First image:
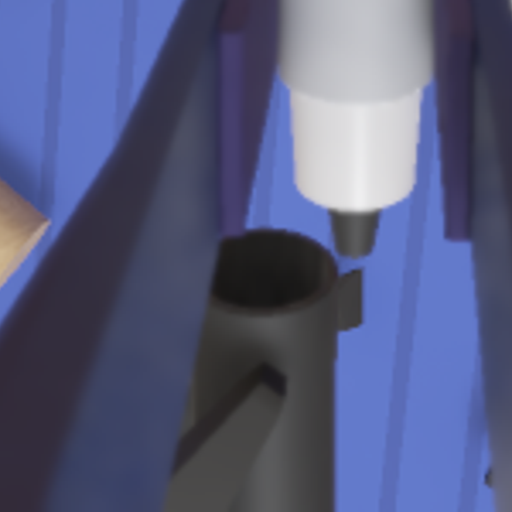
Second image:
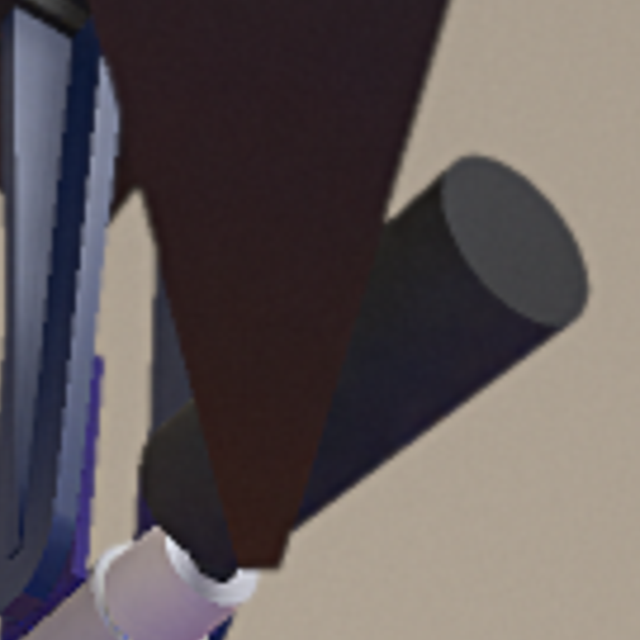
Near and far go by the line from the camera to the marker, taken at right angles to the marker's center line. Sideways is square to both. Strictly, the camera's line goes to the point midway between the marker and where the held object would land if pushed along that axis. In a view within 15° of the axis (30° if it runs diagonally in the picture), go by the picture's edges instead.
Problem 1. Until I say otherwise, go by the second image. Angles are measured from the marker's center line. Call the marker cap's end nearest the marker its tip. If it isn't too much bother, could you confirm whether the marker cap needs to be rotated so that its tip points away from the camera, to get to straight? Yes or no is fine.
No
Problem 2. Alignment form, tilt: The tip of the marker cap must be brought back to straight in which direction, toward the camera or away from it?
The tip must be brought back 2.0° toward the camera.
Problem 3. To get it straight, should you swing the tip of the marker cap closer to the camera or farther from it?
closer
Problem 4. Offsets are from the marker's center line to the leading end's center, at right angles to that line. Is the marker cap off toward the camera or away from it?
toward
